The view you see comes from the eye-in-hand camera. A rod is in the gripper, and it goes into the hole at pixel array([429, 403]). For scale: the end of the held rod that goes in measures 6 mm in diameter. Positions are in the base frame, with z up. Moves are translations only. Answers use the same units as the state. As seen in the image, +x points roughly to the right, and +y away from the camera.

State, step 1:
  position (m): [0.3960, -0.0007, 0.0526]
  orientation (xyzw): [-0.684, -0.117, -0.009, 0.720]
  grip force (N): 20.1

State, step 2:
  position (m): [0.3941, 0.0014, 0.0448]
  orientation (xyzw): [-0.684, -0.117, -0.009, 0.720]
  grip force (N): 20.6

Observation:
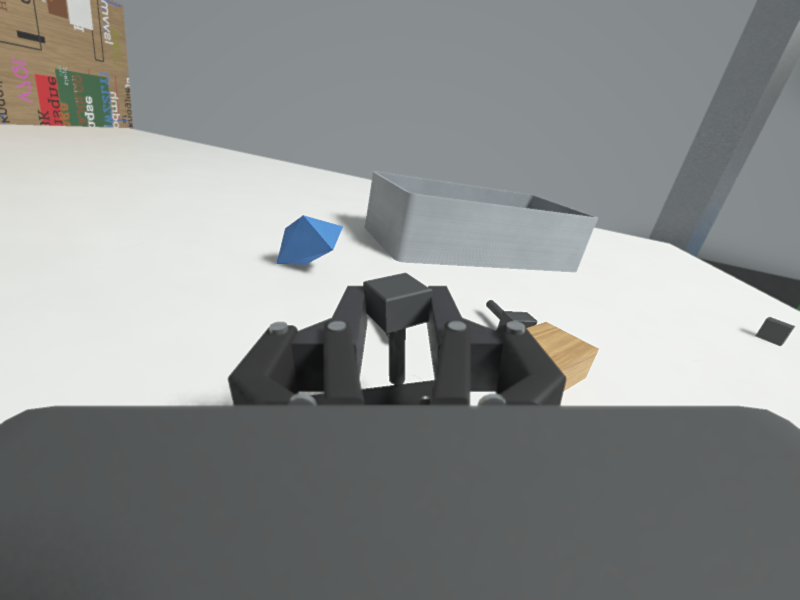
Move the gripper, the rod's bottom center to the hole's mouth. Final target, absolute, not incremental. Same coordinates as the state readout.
[0.4067, -0.0058, 0.0443]
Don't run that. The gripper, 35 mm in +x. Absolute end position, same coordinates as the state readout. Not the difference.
[0.4291, 0.0014, 0.0448]
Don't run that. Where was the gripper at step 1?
[0.3960, -0.0007, 0.0526]
